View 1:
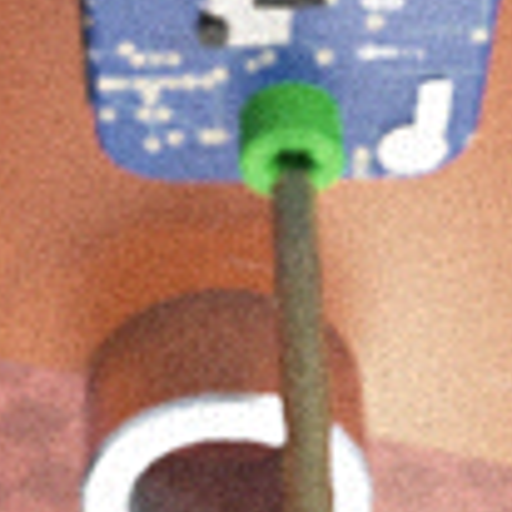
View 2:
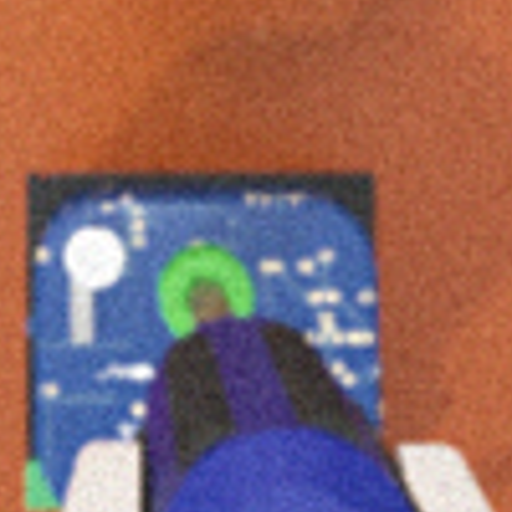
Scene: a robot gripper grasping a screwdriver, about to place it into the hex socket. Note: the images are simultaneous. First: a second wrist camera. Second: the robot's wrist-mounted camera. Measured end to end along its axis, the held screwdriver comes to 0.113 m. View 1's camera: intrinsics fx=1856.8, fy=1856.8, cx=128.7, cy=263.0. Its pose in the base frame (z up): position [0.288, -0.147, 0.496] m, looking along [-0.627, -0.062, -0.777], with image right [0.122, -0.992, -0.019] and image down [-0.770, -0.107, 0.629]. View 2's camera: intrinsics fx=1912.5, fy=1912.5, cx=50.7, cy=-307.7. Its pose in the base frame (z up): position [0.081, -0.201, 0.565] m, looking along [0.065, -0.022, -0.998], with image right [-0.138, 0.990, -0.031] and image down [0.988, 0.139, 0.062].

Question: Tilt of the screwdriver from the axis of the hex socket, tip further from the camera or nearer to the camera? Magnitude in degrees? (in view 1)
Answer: 0°
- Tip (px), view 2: [208, 302]
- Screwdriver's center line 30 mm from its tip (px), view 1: [305, 407]
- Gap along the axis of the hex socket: 2.3 mm
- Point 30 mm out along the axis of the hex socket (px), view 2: [220, 343]

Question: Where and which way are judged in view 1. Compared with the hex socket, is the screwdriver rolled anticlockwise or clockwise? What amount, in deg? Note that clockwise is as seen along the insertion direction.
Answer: Hard to tell from this view: probably between 5° clockwise and 23° anticlockwise. A closer look or another angle would help.
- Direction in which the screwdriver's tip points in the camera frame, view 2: [0.03, 0.15, 0.99]
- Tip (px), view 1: [293, 182]

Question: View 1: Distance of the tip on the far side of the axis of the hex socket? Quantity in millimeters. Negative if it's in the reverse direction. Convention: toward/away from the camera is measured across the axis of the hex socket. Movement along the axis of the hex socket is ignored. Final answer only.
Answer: 0.0

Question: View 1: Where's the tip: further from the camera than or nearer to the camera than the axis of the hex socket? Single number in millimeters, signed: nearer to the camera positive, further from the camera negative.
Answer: 0.0
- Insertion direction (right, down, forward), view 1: [0.01, -0.78, 0.63]
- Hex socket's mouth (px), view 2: [207, 298]
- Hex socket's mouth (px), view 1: [292, 166]
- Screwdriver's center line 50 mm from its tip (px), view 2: [233, 385]
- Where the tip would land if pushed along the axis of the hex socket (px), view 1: [292, 166]
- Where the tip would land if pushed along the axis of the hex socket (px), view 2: [207, 298]
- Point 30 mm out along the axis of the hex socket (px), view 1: [304, 388]
